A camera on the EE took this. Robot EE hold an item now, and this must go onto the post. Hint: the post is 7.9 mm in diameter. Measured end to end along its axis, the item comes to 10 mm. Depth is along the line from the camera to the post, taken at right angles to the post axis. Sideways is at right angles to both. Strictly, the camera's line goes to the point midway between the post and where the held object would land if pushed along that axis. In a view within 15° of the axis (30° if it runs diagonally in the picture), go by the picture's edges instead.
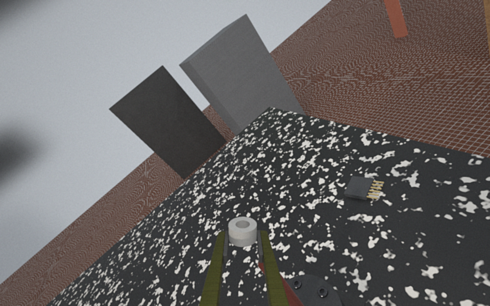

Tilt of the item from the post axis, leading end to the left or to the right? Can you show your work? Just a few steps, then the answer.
Leading end at [242, 238]
10 mm back along its center line: [242, 223]
If it were straight, that would be at [234, 227]
The difference has a component of 8.8 px to the right
At about 1.74 px/mm, that's 8.8 / 1.74 = 5.1 mm
Its rear end leans asin(5.1 / 10) = 31° that way, so its leading end points to the left
Final answer: left
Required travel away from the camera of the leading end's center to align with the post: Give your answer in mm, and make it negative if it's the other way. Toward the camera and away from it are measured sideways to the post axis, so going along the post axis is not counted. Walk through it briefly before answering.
Leading end at [242, 238], post at [263, 262]
Gap along the axis ≈ 15.8 mm
Pushed straight on, it lands at [255, 254]
Its miss has a component of 11.6 px further from the camera
Scale that way ≈ 1.21 px/mm
Offset = 11.6 / 1.21 = 9.6 mm
Final answer: -9.6
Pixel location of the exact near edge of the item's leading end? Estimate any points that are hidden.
[248, 246]
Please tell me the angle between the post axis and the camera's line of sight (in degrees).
46 degrees
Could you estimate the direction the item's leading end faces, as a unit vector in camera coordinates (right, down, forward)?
[0.01, 0.97, 0.26]
